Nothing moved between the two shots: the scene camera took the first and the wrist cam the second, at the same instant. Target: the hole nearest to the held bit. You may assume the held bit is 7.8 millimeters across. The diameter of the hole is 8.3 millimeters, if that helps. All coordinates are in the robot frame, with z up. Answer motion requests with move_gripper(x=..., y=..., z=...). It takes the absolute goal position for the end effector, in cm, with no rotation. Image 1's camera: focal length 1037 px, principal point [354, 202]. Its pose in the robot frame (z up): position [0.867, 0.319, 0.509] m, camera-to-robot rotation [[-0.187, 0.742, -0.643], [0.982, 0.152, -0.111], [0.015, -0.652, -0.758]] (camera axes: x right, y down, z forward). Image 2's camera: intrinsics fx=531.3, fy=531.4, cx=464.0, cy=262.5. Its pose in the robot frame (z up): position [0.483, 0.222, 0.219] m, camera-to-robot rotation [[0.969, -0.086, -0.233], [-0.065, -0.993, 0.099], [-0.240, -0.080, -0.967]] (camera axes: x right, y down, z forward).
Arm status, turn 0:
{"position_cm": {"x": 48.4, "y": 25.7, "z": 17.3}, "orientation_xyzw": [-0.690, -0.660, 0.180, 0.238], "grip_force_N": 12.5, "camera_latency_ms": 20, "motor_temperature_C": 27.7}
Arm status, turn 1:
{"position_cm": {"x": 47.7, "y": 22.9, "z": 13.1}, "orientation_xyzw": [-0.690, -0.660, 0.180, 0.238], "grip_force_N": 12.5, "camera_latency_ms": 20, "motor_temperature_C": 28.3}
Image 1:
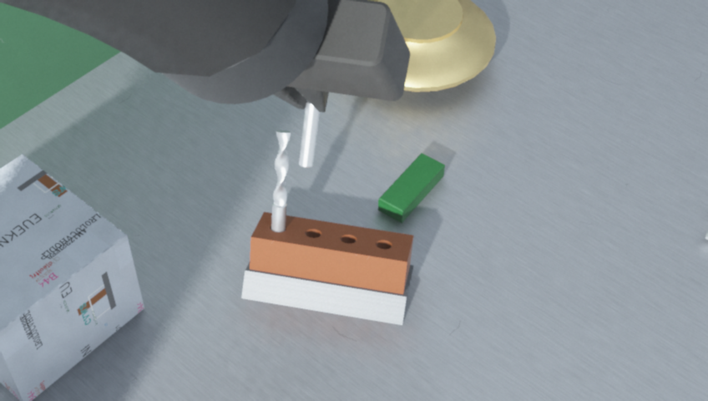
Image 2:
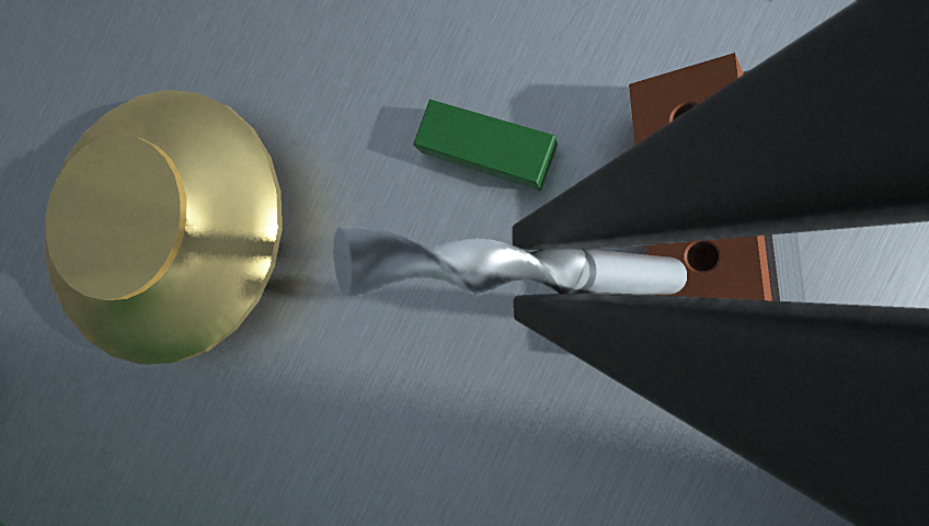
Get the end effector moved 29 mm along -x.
move_gripper(x=44.8, y=22.9, z=13.1)
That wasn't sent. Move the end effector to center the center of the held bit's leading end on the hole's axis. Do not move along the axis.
move_gripper(x=47.6, y=23.6, z=13.1)
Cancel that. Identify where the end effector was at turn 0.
{"x": 48.4, "y": 25.7, "z": 17.3}
